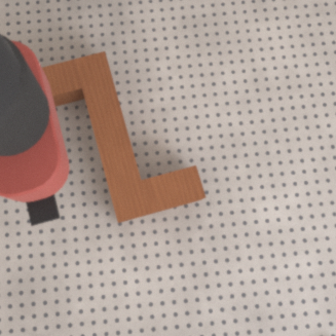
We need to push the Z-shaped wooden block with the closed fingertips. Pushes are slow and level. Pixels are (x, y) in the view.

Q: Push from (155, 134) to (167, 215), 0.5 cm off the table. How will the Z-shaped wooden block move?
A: It slides, and turns clockwise by about 10° (seen from above).

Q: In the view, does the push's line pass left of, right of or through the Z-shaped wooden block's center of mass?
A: Right of it

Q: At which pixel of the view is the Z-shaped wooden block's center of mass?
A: (111, 137)
